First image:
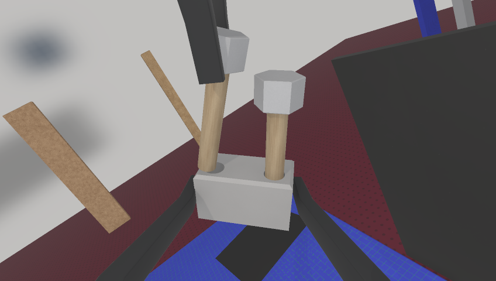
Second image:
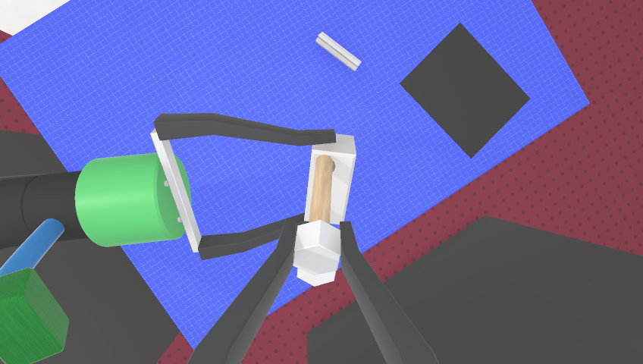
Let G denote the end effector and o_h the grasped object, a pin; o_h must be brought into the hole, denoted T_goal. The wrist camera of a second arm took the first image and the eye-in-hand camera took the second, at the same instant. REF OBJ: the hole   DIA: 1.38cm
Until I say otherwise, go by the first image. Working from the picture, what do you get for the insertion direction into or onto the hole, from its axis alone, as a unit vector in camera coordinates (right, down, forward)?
[0.01, 0.88, 0.48]
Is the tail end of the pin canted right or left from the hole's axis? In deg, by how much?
10 degrees right
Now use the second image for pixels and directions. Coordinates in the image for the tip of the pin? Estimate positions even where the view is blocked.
(324, 161)
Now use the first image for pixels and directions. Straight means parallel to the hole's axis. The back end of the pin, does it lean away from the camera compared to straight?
No
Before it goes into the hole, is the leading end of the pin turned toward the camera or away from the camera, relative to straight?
away
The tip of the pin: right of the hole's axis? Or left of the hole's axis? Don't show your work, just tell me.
left
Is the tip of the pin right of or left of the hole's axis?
left
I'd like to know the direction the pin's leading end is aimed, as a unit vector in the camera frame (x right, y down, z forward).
[-0.18, 0.84, 0.51]
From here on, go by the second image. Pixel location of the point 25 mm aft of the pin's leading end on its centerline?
(322, 184)
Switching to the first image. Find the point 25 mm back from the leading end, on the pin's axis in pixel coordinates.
(210, 134)
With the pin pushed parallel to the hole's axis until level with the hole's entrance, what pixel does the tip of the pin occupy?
(207, 168)
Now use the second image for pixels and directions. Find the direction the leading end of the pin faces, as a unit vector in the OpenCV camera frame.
[0.06, -0.66, 0.75]
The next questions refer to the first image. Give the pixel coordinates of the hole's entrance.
(214, 167)
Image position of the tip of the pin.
(206, 165)
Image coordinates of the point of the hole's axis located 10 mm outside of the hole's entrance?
(213, 155)
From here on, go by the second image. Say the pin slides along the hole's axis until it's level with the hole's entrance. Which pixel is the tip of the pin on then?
(324, 160)
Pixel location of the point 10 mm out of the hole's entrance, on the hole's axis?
(325, 172)
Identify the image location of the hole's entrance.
(325, 166)
